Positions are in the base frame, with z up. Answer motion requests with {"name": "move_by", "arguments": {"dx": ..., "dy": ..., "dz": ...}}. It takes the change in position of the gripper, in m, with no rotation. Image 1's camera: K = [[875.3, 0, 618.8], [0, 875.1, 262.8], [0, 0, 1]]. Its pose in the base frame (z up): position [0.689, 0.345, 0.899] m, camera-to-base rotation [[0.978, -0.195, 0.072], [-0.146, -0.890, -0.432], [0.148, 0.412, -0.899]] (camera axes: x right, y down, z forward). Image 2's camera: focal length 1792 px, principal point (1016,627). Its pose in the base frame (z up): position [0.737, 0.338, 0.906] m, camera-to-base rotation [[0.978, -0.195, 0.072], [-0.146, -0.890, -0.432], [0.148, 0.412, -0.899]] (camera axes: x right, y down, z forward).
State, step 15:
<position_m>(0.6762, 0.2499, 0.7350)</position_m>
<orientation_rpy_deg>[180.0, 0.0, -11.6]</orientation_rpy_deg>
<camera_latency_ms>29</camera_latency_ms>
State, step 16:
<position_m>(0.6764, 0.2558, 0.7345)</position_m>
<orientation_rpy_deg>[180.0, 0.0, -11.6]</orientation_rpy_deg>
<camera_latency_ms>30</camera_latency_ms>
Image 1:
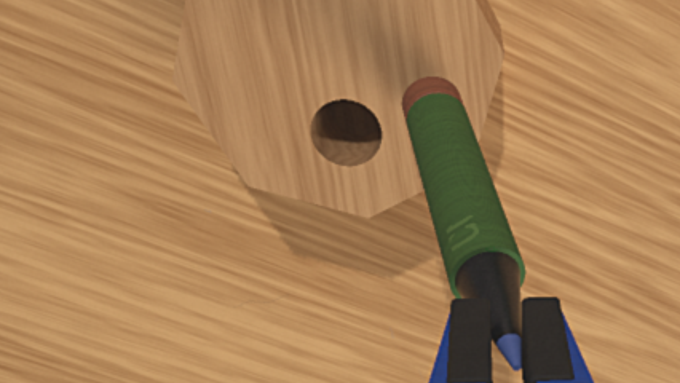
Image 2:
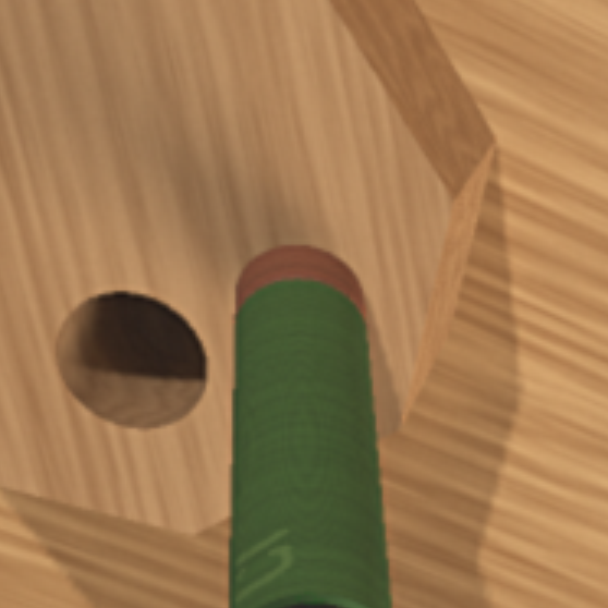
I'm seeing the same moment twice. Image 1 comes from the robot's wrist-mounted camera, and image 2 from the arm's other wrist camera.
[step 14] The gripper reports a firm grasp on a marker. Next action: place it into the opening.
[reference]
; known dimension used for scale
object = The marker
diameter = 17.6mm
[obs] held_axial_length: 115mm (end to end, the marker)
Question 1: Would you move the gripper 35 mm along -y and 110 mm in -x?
{"name": "move_by", "arguments": {"dx": -0.1100, "dy": -0.0350, "dz": 0.0000}}

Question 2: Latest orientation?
[180.0, 0.0, -11.6]
